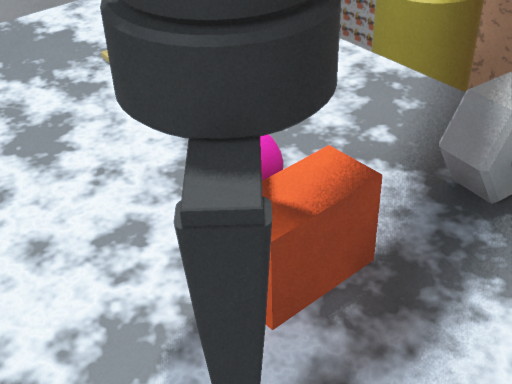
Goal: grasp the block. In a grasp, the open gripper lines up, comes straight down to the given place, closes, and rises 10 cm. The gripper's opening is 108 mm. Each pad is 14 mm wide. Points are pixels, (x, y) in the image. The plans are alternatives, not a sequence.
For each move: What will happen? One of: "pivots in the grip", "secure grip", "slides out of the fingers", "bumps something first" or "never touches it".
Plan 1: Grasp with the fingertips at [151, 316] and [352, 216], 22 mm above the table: bumps something first
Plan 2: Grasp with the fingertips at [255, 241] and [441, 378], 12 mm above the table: secure grip
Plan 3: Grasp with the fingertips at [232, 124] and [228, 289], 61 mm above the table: never touches it
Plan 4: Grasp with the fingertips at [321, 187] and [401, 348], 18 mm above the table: secure grip
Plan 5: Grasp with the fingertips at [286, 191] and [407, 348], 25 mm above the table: secure grip
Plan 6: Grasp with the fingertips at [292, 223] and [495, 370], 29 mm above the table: bumps something first
